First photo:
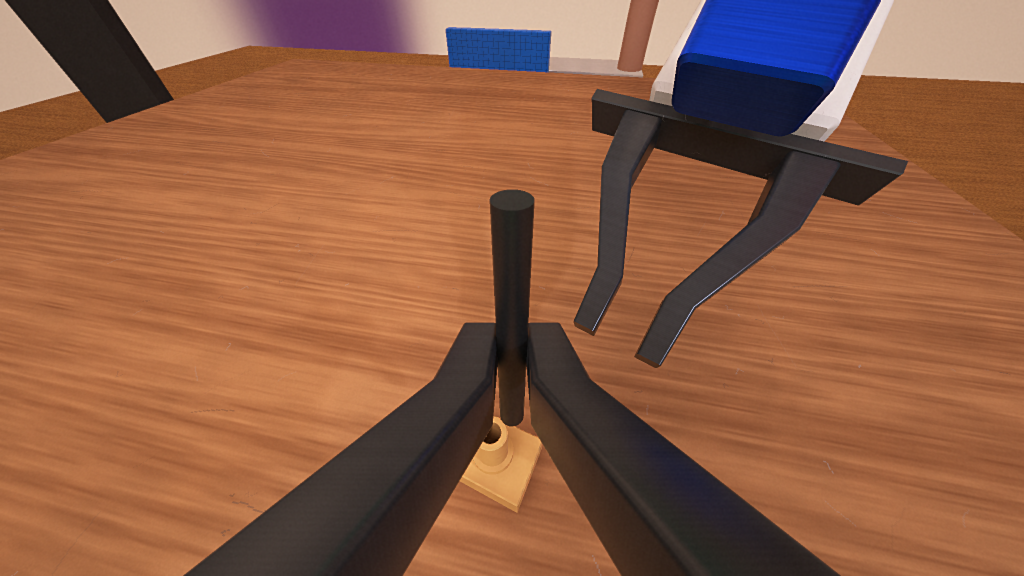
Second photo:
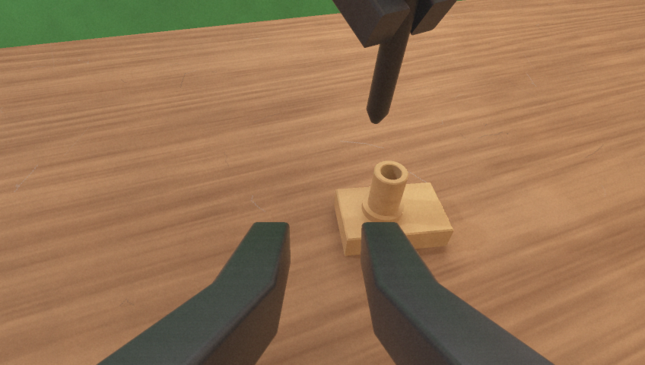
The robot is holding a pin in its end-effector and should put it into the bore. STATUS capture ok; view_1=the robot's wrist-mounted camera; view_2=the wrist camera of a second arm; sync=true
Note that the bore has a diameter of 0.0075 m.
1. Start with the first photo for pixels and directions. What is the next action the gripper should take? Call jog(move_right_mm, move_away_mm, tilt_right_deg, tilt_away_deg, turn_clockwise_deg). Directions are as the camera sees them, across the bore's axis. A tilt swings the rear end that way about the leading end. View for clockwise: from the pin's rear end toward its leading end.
jog(-7.0, 5.5, 0, -4, 0)
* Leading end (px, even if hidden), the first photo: [511, 421]
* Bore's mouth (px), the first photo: [490, 432]
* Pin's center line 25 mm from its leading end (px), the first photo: [511, 373]
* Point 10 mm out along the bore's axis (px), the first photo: [489, 420]
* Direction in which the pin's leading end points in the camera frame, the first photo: [0.00, 0.74, 0.67]
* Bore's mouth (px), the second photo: [391, 171]
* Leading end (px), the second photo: [375, 120]
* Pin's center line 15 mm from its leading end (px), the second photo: [385, 77]
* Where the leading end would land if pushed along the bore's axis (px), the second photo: [366, 170]
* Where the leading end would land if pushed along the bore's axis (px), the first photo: [511, 447]
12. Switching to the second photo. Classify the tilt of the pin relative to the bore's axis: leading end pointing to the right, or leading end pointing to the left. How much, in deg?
Left, 3 degrees
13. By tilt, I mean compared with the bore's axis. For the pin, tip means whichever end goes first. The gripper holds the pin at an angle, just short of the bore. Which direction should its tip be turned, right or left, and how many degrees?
Right, 3 degrees
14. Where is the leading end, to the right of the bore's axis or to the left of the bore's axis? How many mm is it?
Left, 8.7 mm
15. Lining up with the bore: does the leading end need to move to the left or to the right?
Right
